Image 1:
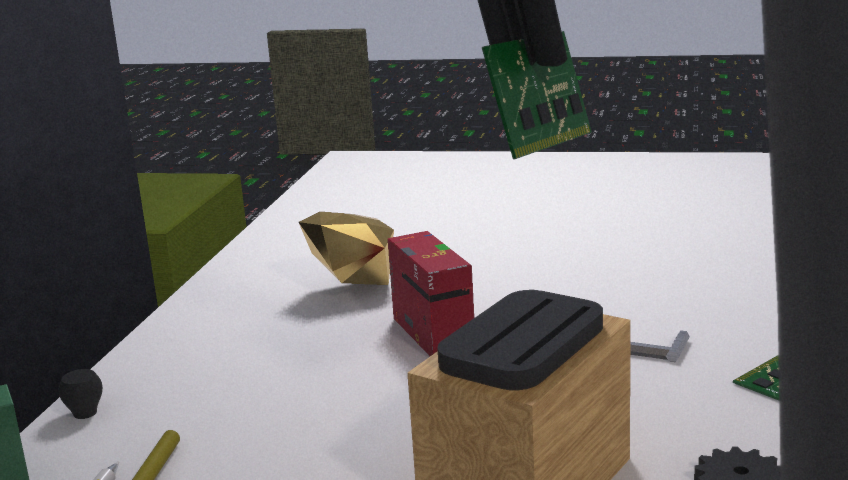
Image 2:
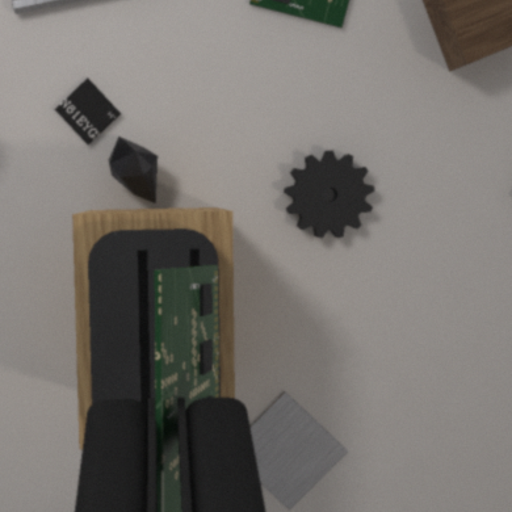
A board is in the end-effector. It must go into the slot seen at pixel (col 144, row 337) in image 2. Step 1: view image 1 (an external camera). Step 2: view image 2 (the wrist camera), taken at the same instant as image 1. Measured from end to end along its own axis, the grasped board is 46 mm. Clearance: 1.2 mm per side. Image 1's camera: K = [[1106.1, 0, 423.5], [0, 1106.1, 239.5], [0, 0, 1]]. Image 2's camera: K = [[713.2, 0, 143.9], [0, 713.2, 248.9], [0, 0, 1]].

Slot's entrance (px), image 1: [514, 325]
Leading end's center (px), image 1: [554, 145]
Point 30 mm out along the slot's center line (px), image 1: [512, 264]
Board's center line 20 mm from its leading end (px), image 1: [541, 99]
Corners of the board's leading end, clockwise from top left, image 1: [514, 159], [587, 133], [590, 132], [517, 158]
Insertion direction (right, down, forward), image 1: [0.06, 0.94, 0.34]
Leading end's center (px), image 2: [215, 389]
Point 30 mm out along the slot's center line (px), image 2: [142, 354]
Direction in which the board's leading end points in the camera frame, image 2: [0.34, 0.00, 0.94]
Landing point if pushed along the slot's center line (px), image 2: [197, 327]
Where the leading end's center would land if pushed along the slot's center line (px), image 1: [558, 331]
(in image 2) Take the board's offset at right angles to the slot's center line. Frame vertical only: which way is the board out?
Toward the top
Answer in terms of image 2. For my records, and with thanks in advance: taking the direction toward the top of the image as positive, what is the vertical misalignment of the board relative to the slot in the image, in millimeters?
+4 mm
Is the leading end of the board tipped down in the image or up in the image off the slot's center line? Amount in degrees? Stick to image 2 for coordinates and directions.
4 deg down
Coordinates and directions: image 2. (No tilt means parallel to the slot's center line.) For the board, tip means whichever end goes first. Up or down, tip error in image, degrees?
Down 4°
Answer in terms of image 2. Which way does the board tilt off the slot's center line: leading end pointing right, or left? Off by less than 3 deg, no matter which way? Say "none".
Right
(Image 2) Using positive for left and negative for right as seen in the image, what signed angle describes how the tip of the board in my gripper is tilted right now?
-19°
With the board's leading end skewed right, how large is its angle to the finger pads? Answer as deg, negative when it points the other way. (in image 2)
+19
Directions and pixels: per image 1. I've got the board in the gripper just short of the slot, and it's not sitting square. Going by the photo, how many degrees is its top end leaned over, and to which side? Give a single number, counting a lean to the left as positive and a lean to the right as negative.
14°
